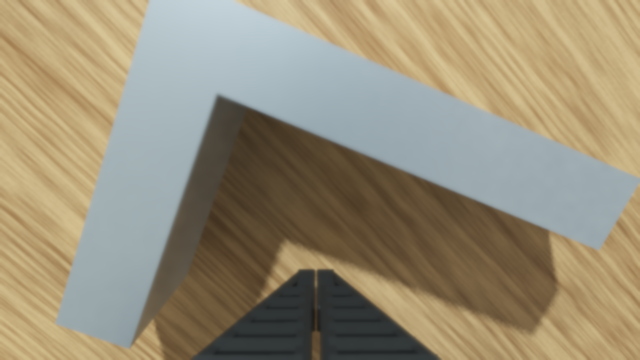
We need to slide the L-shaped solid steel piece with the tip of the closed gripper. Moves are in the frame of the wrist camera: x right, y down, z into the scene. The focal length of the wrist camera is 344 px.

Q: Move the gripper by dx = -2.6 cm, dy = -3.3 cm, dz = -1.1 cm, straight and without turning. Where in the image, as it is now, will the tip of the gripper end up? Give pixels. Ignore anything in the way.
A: (213, 161)

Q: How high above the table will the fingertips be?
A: 1.0 cm

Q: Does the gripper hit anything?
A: Yes.
